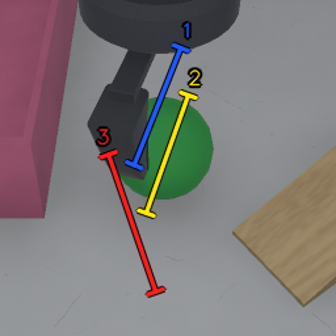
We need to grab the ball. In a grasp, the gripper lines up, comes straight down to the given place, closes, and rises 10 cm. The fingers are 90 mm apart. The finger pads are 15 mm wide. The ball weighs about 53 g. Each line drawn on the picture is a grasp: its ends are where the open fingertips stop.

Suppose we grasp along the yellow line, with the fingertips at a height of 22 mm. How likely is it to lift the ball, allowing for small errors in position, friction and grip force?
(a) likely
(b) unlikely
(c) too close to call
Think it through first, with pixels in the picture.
Open fingertips: [146, 213] and [188, 95]
Way in: clear.
The fingers overlap it by 33 mm from their tips.
Width at the pads: 54 mm
Once gripped, the pads press on it head-on.
Weight: about 53 g
Center of mass: [162, 147], 3 mm horizontally from the middle of where it's gripped
The pads can hold that.
Answer: a
